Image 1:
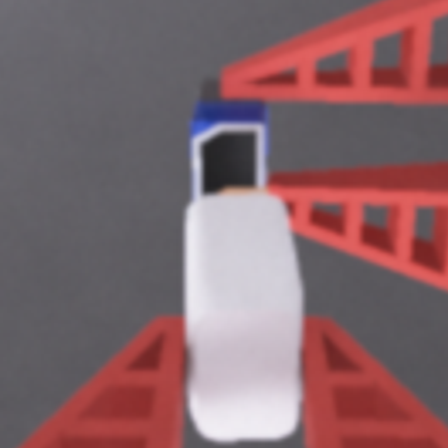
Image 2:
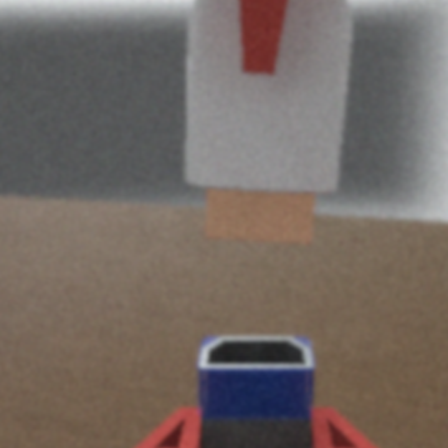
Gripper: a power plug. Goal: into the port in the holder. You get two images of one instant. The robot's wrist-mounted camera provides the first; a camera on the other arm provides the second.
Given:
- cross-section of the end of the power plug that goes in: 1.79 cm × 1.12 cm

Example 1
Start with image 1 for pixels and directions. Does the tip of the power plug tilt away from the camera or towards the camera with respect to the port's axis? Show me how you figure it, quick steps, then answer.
Tip at (235, 233)
30 mm back along its center line: (242, 330)
If it were straight, that would be at (224, 339)
The difference has a component of 10.0 px towards the camera
At about 5.46 px/mm, that's 10.0 / 5.46 = 1.8 mm
Its rear end leans asin(1.8 / 30) = 3° that way, so its tip points away from the camera
=> Away
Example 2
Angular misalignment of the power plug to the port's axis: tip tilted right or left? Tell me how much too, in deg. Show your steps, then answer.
Tip at (235, 233)
30 mm back along its center line: (242, 330)
If it were straight, that would be at (224, 339)
The difference has a component of 17.1 px right
At about 6.82 px/mm, that's 17.1 / 6.82 = 2.5 mm
Its rear end leans asin(2.5 / 30) = 5° that way, so its tip points left
=> Left, 5°
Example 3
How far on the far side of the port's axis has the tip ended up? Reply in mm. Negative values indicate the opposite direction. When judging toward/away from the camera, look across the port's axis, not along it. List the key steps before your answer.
Image 1: tip at (235, 233), port at (228, 170)
Image 2: tip at (258, 230), port at (256, 352)
Let g be the gap along the axis, d the offset away from image 1's camera, and s the offset to the right in image 1
s ≈ 2.5 mm
In image 1 it looks 10.8 mm out along the axis: 0.47 g + 0.88 d - 0.01 s = 10.8
In image 2 it looks 21.3 mm out along the axis: 0.91 g + 0.04 d - 0.41 s = 21.3
Solving: g = 24.6 mm, d = -0.8 mm
=> -0.8
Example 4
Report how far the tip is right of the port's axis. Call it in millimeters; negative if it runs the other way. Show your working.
Tip at (235, 233), port at (228, 170)
Gap along the axis ≈ 24.6 mm
Pushed straight in, it lands at (241, 169)
Its miss has a component of 12.6 px right
Scale that way ≈ 5.0 px/mm
Offset = 12.6 / 5.0 = 2.5 mm
=> 2.5
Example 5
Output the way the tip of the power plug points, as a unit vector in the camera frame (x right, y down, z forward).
[-0.02, -0.39, 0.92]
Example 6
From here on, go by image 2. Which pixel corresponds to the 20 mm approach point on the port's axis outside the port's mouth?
(256, 251)
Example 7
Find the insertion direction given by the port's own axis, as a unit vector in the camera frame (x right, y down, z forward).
[0.00, 0.96, 0.29]
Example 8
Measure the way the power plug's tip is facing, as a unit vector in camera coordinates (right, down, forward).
[-0.05, 0.93, 0.37]
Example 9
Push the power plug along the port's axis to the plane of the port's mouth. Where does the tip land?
(258, 357)
